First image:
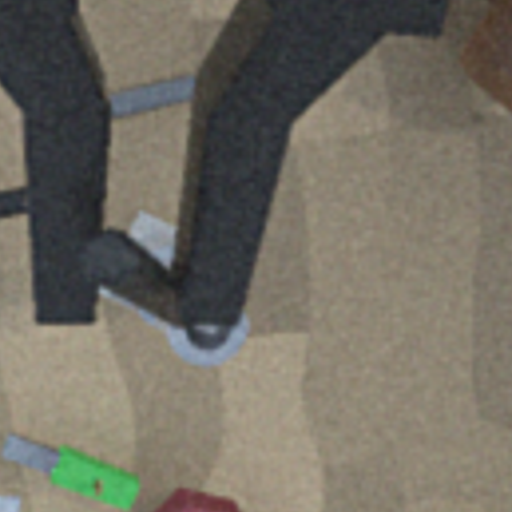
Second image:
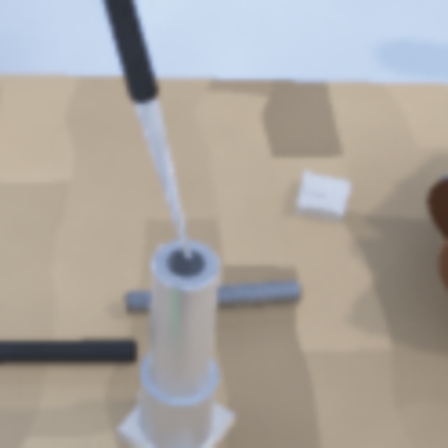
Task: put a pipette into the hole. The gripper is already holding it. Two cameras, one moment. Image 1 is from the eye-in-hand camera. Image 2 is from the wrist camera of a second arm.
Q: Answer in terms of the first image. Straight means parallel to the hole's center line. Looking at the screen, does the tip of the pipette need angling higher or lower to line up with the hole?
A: Higher

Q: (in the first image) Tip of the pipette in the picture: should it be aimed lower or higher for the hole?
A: higher

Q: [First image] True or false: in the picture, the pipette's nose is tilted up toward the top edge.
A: False

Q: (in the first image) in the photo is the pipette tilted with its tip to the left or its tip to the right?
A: right

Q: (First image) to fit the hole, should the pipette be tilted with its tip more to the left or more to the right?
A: left

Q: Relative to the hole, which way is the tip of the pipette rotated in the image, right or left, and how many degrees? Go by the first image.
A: Right, 18 degrees
